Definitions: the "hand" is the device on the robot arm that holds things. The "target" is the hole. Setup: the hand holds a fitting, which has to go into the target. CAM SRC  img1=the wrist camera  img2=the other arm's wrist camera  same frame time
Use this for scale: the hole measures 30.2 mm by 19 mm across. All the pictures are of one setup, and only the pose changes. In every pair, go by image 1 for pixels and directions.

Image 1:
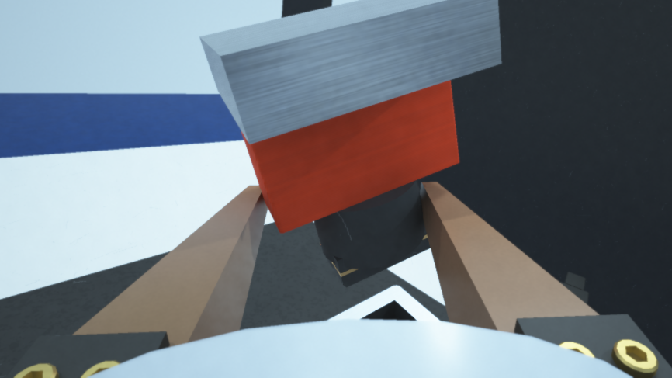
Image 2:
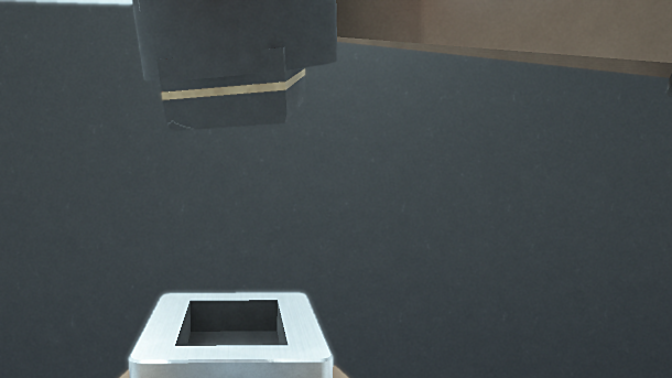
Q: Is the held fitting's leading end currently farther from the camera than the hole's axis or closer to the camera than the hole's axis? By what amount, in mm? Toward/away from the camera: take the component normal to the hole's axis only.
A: closer, 3.6 mm

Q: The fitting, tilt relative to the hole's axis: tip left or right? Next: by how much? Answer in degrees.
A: right, 10 degrees

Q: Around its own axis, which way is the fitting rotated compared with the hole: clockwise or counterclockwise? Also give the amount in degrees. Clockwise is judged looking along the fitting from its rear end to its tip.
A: clockwise, 11 degrees

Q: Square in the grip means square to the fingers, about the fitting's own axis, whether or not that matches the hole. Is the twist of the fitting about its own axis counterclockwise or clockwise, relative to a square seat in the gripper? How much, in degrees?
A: counterclockwise, 21 degrees

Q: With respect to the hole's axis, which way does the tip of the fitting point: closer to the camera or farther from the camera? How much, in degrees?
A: farther, 1 degree

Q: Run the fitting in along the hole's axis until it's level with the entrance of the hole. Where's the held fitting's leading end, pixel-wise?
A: (376, 341)

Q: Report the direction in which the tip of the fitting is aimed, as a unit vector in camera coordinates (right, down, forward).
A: [0.18, 0.90, 0.40]

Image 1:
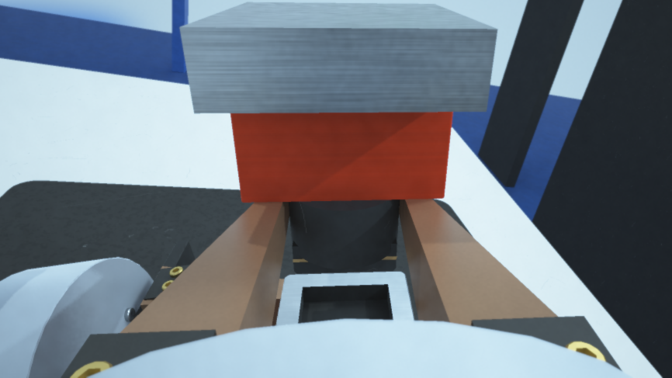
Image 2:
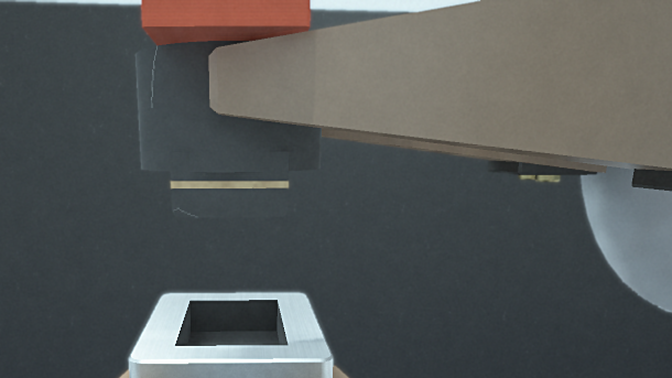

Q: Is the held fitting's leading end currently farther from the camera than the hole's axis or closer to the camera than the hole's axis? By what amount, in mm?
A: 0.0 mm

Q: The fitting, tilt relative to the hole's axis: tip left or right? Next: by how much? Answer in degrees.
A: 0 degrees

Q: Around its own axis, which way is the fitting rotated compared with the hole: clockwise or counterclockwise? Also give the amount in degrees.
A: 0 degrees

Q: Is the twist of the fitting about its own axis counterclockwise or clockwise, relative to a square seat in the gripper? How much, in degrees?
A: 0 degrees

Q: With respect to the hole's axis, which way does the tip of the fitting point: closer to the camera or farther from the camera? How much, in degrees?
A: 0 degrees

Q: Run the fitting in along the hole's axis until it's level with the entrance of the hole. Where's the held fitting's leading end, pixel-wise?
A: (345, 305)

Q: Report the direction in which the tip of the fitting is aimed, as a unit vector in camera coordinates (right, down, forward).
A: [-0.01, 0.91, 0.41]

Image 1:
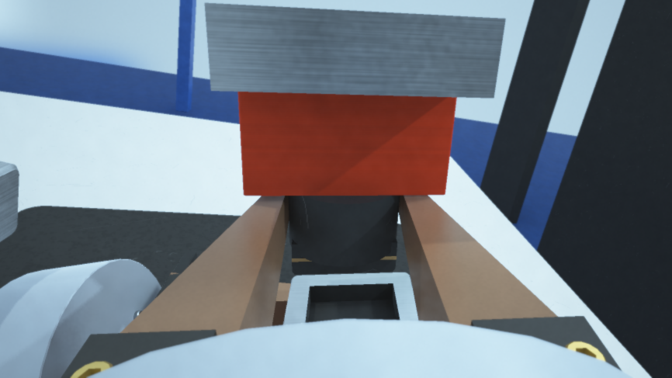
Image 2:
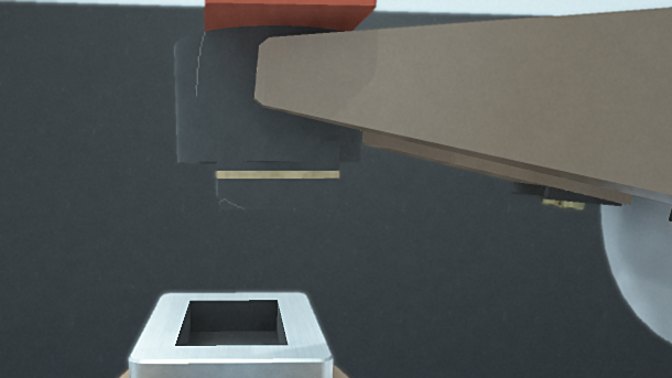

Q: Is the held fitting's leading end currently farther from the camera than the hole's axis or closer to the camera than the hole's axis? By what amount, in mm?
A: closer, 6.6 mm

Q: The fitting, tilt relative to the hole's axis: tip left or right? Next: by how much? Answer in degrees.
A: left, 2 degrees

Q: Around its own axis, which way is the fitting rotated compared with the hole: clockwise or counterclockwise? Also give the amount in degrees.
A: counterclockwise, 3 degrees

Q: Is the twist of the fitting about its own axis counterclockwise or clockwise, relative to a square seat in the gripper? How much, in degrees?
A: counterclockwise, 3 degrees

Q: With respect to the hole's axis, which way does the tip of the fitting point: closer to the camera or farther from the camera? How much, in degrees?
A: 0 degrees

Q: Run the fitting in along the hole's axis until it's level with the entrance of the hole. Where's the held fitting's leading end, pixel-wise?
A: (343, 315)

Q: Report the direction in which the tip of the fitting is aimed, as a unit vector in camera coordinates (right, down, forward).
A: [-0.05, 0.95, 0.32]

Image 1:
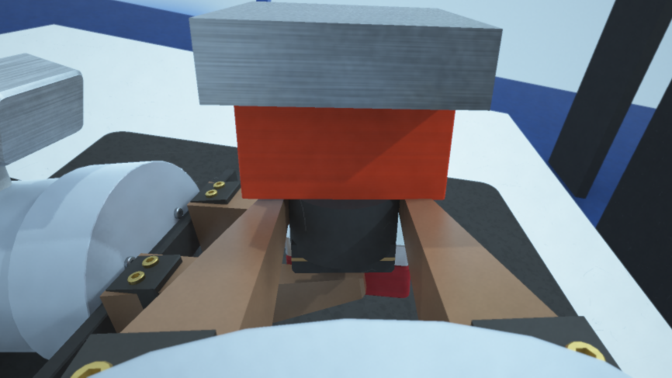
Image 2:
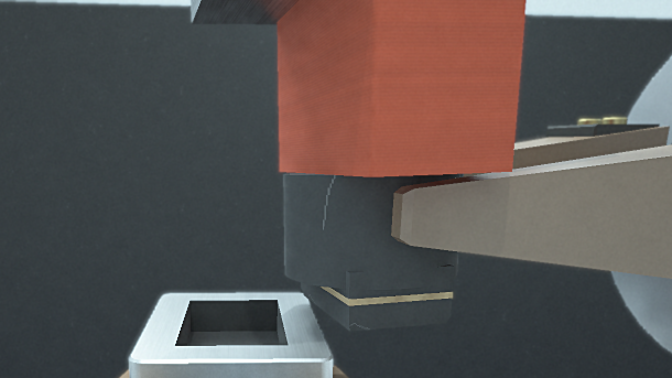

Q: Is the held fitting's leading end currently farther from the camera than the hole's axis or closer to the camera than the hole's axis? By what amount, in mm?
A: closer, 25.7 mm

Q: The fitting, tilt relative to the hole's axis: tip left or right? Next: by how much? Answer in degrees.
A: left, 2 degrees

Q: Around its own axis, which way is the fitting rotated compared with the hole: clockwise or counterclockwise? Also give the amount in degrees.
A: counterclockwise, 10 degrees

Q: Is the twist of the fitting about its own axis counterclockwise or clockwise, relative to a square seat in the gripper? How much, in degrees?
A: 0 degrees

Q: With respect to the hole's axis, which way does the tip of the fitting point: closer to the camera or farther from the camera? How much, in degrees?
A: closer, 1 degree

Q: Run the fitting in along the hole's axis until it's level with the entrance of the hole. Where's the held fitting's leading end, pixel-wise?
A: (343, 259)

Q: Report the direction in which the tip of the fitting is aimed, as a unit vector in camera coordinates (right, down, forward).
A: [-0.04, 0.92, 0.39]
